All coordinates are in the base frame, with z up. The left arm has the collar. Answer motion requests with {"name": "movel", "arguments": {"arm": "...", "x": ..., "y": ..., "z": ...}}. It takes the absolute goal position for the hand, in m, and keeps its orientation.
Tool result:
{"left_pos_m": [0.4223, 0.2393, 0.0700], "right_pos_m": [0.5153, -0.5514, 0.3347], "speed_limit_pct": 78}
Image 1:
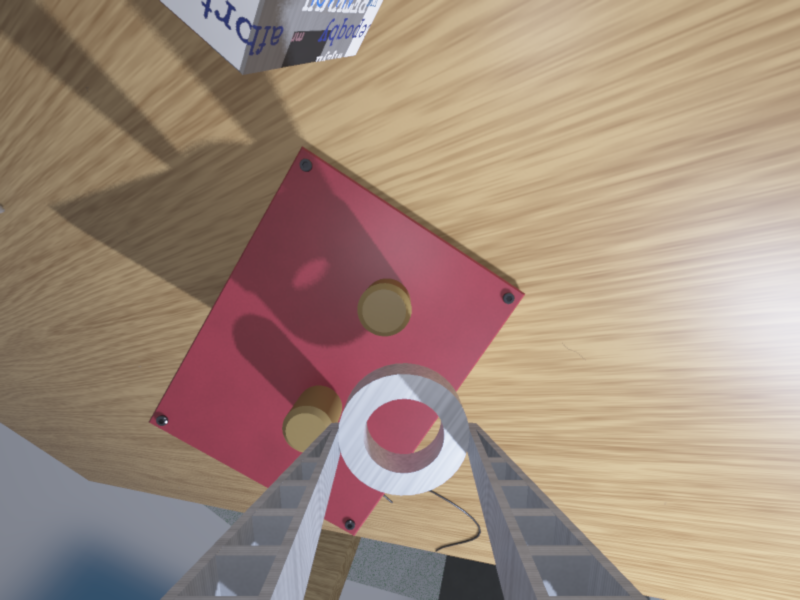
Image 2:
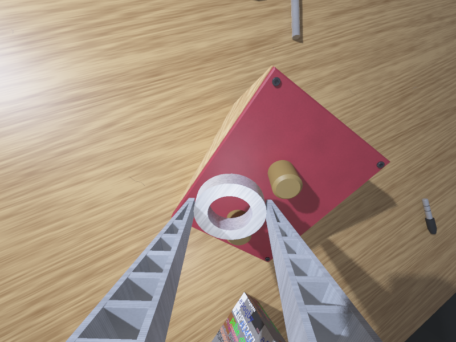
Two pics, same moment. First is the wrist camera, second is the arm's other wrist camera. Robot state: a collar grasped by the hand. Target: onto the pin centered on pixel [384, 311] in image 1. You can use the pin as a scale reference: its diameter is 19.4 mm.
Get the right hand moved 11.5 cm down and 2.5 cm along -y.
{"name": "movel", "arguments": {"arm": "right", "x": 0.5153, "y": -0.5764, "z": 0.2197}}
